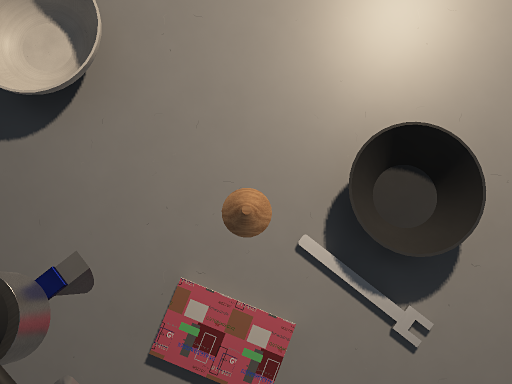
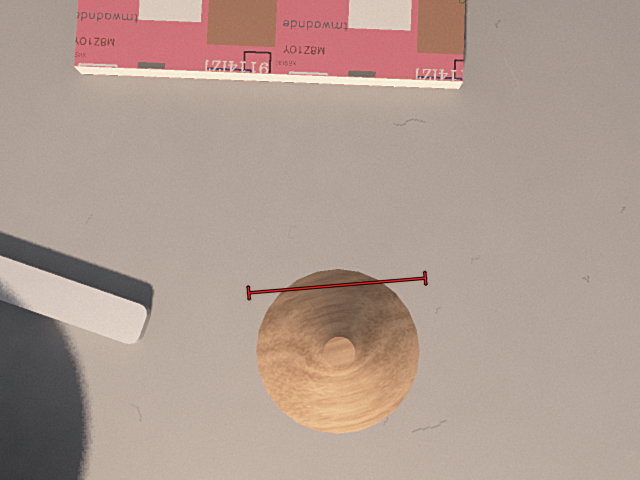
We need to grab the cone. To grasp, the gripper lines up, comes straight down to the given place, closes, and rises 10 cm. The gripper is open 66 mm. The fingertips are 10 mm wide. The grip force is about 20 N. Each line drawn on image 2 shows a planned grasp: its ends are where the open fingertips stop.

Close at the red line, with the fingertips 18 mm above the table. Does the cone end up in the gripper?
No
